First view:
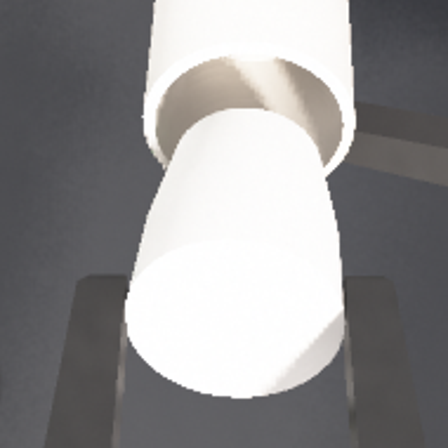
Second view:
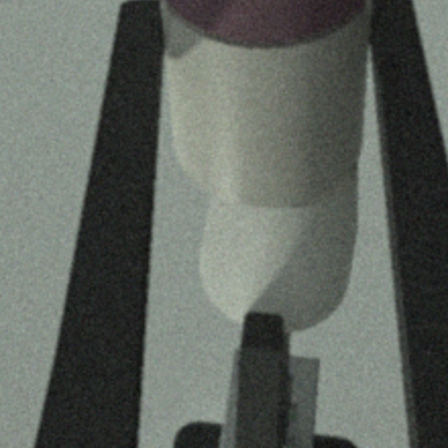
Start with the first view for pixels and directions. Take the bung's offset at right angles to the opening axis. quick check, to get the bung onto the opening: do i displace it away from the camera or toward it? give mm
toward the camera, 3.6 mm

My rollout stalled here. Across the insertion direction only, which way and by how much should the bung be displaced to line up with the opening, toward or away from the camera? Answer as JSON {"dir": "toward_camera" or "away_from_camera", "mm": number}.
{"dir": "toward_camera", "mm": 3.6}

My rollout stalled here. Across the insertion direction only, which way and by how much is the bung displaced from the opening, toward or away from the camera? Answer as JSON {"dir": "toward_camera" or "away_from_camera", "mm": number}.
{"dir": "away_from_camera", "mm": 3.6}

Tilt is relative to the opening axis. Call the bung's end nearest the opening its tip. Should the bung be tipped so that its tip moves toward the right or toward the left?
Its tip should move toward the left.

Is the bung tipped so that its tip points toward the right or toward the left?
Its tip points toward the right.

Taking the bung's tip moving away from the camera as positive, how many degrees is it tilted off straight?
6°
